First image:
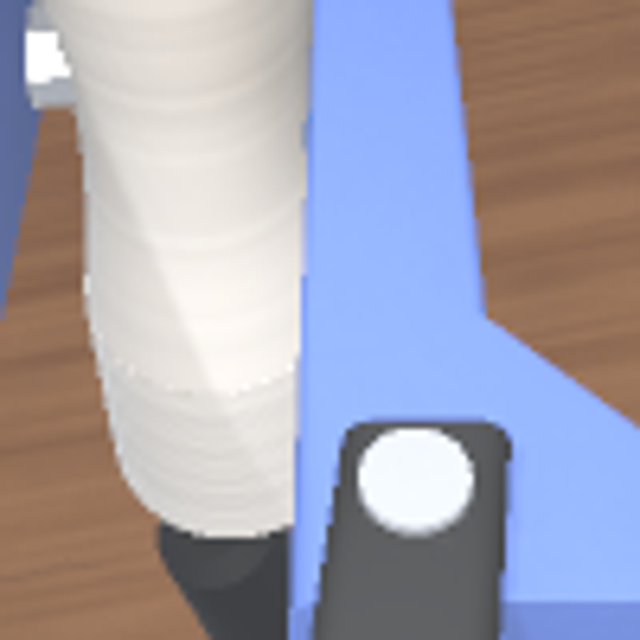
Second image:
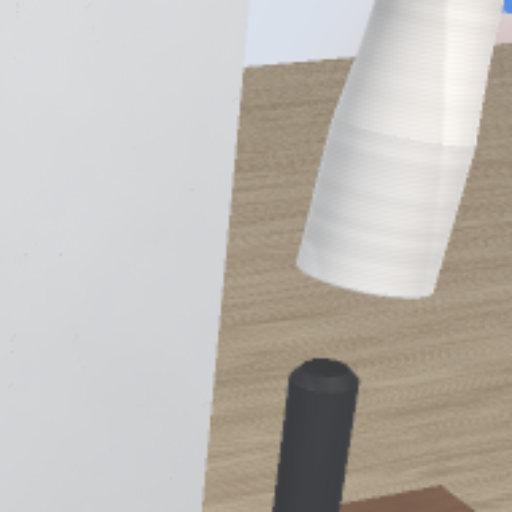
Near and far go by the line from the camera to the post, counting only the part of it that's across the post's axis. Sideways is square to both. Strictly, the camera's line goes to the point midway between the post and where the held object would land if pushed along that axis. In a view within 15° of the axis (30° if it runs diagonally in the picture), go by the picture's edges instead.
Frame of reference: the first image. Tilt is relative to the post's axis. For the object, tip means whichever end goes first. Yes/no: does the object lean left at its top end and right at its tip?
no
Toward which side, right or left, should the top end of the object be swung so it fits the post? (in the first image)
left
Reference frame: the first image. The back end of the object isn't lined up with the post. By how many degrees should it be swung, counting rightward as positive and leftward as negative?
-10°
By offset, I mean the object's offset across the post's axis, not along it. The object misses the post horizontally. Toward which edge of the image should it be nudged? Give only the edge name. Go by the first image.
left
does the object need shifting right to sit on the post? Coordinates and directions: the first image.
no
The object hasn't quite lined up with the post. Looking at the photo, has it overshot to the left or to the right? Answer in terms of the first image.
It has overshot to the right.
